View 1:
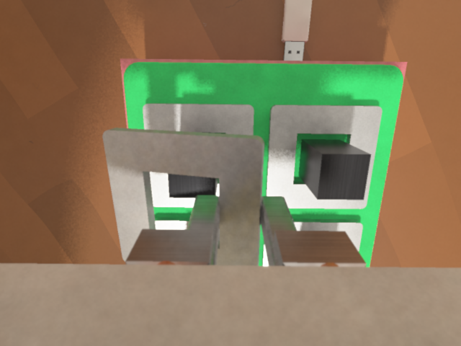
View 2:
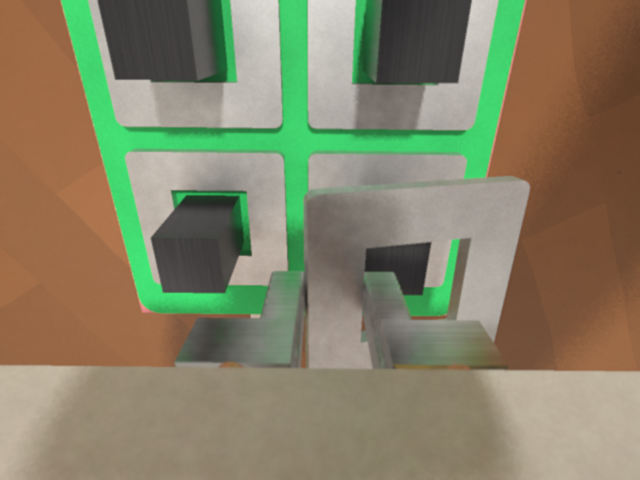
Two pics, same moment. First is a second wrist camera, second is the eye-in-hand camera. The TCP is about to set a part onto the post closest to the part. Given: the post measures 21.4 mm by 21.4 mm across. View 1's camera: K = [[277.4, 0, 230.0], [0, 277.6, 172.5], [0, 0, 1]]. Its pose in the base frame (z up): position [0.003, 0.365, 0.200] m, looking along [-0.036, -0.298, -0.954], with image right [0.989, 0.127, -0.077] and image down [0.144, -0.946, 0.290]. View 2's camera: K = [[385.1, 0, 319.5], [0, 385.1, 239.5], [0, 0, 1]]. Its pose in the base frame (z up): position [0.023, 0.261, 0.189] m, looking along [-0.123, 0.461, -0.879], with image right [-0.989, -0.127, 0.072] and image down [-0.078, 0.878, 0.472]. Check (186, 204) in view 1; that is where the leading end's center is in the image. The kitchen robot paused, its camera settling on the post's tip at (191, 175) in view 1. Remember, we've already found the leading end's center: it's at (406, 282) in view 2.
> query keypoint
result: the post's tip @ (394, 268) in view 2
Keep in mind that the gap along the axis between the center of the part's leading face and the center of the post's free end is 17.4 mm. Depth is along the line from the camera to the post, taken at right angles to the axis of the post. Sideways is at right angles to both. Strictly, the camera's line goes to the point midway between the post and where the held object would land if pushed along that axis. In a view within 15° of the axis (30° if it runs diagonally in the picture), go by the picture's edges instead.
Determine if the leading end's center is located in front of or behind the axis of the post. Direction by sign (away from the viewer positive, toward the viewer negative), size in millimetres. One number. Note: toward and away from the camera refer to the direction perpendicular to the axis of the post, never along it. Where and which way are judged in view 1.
5.9

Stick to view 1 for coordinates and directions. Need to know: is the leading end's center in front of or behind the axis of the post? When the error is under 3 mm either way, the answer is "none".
Behind

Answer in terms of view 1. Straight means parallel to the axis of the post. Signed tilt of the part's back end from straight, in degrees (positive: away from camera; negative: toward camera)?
+8.8°

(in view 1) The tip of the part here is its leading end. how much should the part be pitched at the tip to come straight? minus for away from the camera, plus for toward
-8.8°

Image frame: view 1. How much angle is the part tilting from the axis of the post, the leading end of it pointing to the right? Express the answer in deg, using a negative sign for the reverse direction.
10.8

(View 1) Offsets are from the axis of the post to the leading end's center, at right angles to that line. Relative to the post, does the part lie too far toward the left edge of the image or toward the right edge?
It lies too far toward the right edge.

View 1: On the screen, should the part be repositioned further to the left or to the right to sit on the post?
It should be repositioned further to the left.
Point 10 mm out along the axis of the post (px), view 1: (188, 183)
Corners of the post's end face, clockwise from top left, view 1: (166, 152), (215, 152), (215, 198), (169, 198)
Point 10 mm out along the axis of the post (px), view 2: (400, 286)
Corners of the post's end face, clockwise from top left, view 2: (364, 239), (431, 240), (422, 295), (360, 294)
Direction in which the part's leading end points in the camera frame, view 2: [-0.23, -0.40, 0.89]
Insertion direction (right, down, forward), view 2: [0.00, -0.47, 0.88]
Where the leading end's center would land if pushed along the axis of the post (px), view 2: (396, 251)
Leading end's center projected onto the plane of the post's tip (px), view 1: (192, 189)
